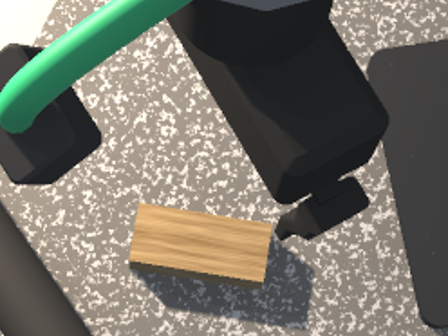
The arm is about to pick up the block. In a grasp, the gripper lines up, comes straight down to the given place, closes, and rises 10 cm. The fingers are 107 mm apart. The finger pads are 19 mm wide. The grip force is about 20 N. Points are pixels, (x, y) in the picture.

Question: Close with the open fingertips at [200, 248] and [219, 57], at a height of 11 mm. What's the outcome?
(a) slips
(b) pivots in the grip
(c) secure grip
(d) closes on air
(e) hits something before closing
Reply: e
